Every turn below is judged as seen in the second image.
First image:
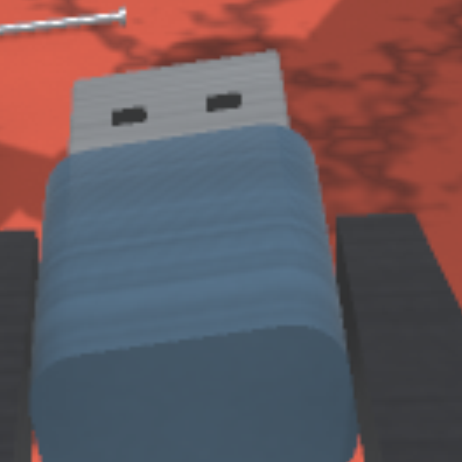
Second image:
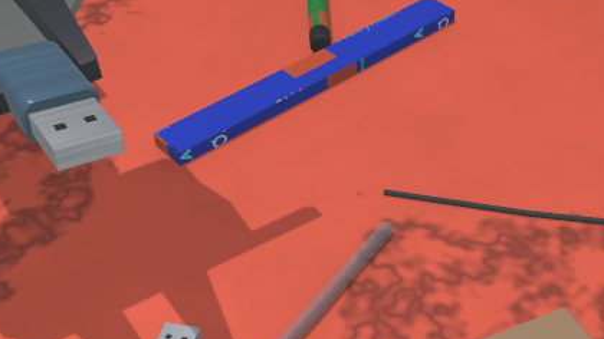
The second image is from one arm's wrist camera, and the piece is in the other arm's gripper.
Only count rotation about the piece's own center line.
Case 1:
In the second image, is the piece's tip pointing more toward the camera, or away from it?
Toward
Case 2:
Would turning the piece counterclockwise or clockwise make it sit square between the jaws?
Counterclockwise
